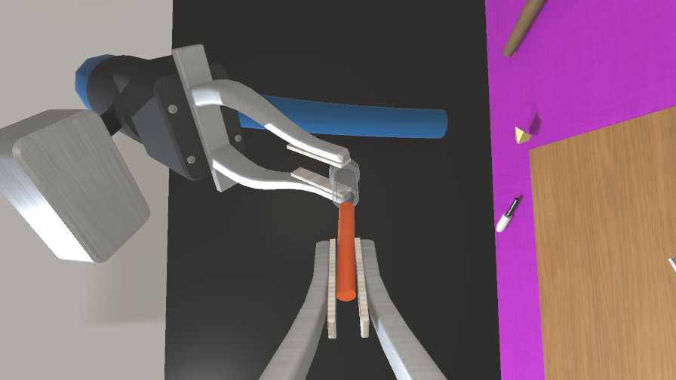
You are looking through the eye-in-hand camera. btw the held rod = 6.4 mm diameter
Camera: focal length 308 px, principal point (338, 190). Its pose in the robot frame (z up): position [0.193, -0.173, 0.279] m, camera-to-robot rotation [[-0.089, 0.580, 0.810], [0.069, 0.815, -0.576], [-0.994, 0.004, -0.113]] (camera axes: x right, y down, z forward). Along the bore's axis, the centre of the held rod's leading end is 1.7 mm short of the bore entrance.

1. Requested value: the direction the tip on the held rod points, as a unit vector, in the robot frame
[0.32, -0.94, -0.12]
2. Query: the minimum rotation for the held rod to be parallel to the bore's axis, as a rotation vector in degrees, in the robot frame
[-2, -1, 0]
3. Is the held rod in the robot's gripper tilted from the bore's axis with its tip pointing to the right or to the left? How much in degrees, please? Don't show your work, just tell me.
2.2° right
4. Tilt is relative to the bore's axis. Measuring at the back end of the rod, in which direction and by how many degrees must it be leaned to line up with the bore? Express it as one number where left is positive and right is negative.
-2.2°
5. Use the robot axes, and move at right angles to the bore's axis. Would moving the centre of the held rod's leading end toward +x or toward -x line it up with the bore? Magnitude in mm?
3.4 mm -x
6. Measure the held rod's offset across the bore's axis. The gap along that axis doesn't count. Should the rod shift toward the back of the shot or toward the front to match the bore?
Toward the front
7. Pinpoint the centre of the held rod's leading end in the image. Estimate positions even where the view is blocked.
(346, 207)
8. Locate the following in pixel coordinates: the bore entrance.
(345, 198)
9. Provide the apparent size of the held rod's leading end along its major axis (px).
15
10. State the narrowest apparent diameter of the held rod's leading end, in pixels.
12
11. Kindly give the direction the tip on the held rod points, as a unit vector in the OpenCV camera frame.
[0.03, -0.58, 0.81]
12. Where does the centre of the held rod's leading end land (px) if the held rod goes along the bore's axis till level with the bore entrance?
(346, 205)
